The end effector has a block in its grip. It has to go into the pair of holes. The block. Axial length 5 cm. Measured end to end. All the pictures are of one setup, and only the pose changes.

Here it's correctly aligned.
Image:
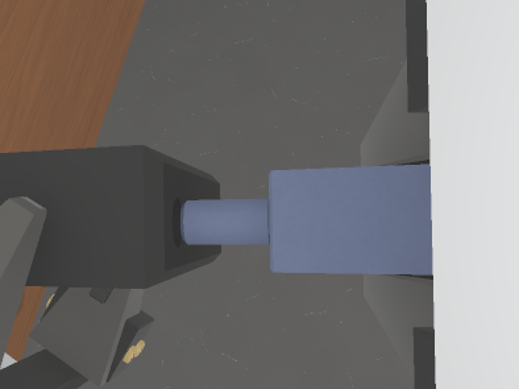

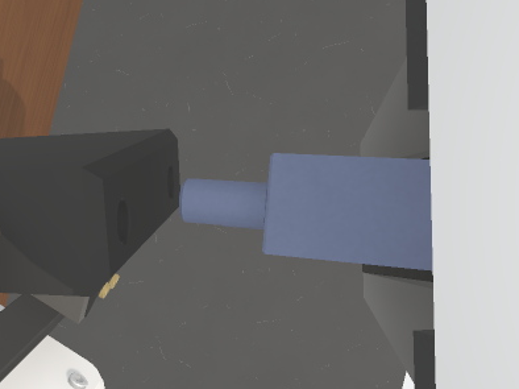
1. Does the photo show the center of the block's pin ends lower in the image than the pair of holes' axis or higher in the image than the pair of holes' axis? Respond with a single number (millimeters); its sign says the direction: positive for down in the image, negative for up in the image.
+1.4
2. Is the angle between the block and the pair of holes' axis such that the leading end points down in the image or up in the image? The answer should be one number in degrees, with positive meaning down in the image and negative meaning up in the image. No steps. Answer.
-5
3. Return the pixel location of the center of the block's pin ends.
(205, 205)
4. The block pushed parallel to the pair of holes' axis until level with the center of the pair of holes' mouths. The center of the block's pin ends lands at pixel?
(147, 206)

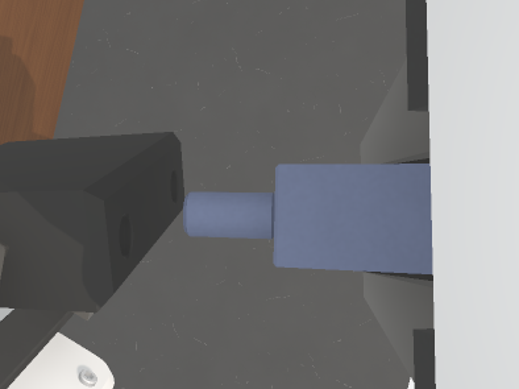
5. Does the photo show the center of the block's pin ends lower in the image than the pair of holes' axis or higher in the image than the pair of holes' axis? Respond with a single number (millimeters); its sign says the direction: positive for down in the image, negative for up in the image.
+1.5
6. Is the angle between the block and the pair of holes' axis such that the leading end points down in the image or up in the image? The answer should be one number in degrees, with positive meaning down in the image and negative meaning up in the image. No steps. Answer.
-2
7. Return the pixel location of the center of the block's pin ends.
(203, 214)
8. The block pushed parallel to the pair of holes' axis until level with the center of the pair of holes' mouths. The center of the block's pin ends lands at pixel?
(145, 215)

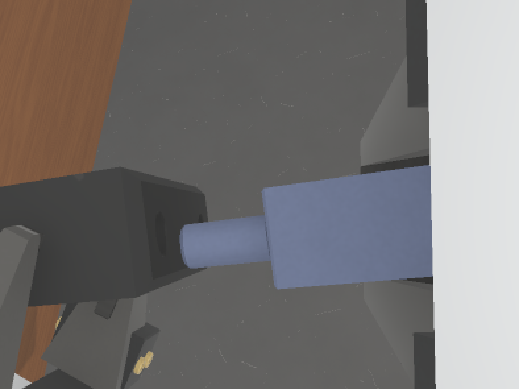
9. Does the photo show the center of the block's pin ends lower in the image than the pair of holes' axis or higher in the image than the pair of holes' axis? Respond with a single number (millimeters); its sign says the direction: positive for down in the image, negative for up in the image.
+2.5
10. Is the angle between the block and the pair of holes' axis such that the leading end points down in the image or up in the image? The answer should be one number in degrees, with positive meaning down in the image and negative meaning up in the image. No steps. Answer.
0
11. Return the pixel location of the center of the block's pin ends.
(205, 242)
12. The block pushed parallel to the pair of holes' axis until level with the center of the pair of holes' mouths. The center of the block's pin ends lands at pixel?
(179, 246)

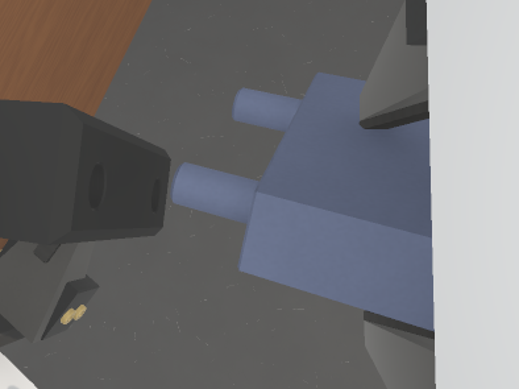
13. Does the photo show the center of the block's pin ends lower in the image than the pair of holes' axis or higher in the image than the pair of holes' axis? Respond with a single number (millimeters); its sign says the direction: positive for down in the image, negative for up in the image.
-11.4
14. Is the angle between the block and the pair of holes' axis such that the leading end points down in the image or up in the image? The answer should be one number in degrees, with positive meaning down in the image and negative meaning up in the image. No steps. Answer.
-9
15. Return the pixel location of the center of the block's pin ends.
(209, 137)
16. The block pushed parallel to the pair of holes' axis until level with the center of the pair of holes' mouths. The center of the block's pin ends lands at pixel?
(144, 132)

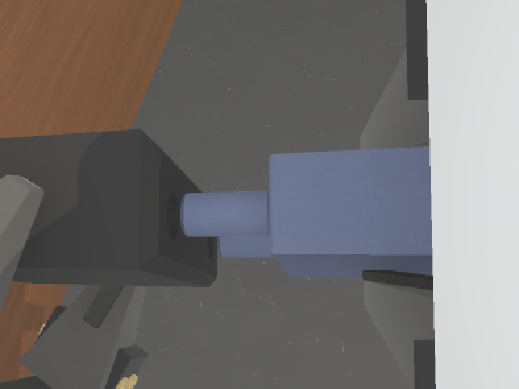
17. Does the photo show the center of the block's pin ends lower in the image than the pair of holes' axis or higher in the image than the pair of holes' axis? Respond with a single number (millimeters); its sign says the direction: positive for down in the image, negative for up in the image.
-0.1
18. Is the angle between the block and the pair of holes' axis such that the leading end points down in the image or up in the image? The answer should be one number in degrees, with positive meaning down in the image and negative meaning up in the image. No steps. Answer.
0
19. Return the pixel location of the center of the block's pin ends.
(204, 230)
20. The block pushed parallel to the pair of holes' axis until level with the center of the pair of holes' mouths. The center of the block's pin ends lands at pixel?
(194, 230)

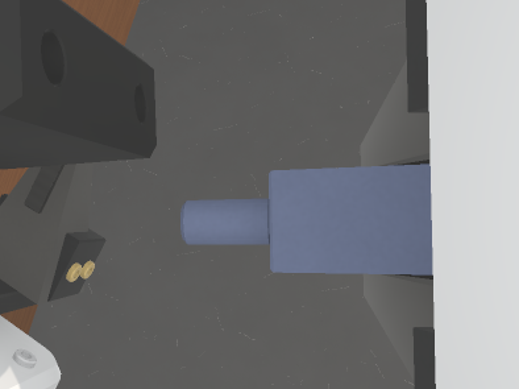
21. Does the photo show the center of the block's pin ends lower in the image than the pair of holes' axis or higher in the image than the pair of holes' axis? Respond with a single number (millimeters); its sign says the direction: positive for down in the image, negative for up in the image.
+25.2
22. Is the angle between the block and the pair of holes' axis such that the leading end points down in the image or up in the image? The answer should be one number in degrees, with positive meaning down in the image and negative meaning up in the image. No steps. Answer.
-2
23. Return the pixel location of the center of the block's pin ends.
(204, 222)
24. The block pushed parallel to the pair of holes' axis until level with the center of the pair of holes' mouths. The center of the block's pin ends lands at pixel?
(145, 224)

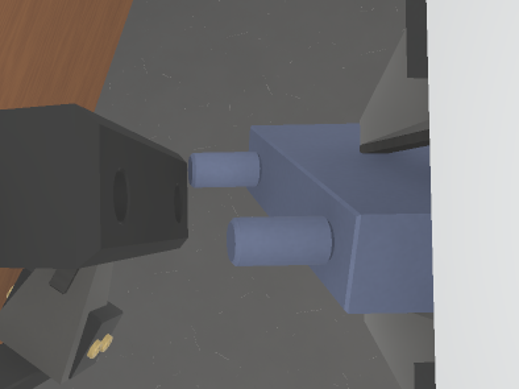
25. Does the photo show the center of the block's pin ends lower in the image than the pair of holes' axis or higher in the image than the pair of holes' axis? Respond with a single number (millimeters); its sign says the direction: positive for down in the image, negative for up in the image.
+0.2
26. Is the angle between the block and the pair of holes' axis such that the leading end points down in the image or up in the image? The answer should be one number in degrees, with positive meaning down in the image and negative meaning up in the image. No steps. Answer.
0
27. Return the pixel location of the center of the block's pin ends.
(207, 200)
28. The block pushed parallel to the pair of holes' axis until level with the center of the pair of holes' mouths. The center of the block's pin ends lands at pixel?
(161, 201)
